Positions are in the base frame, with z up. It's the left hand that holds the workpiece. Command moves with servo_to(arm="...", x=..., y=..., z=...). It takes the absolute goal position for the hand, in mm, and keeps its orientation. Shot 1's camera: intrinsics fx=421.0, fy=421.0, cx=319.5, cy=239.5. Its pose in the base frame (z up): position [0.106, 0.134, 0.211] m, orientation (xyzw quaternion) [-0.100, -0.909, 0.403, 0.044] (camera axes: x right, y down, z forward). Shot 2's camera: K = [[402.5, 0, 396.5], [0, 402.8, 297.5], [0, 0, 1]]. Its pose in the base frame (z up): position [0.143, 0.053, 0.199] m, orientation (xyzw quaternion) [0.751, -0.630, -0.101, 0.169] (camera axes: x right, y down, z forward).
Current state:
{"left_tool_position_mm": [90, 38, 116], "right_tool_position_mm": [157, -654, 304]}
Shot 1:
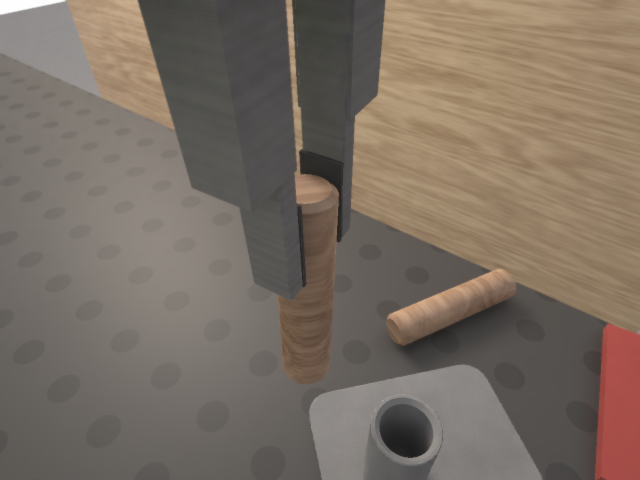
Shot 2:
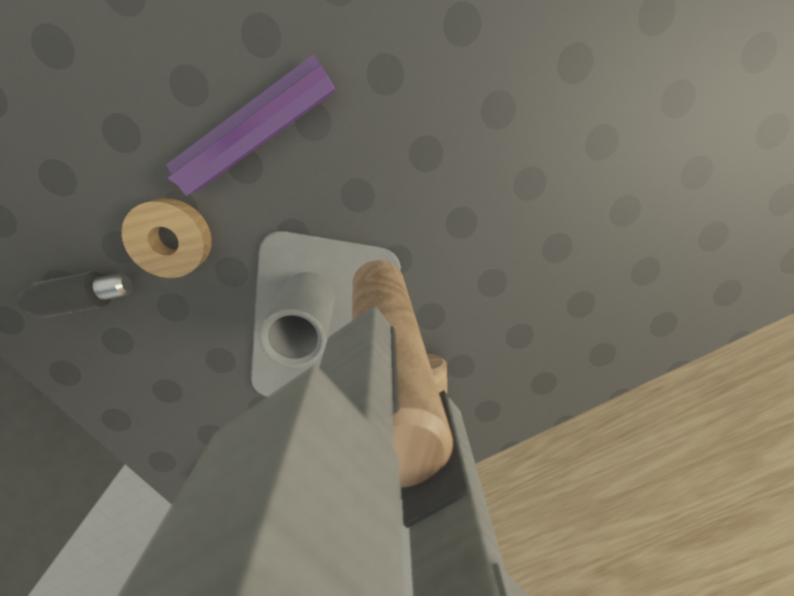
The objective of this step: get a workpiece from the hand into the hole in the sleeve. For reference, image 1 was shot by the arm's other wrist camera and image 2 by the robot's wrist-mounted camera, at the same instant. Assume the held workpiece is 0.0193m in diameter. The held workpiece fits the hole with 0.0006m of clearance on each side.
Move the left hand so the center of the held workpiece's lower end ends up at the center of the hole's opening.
servo_to(arm="left", x=57, y=68, z=109)
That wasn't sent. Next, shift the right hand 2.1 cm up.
servo_to(arm="right", x=157, y=-654, z=325)
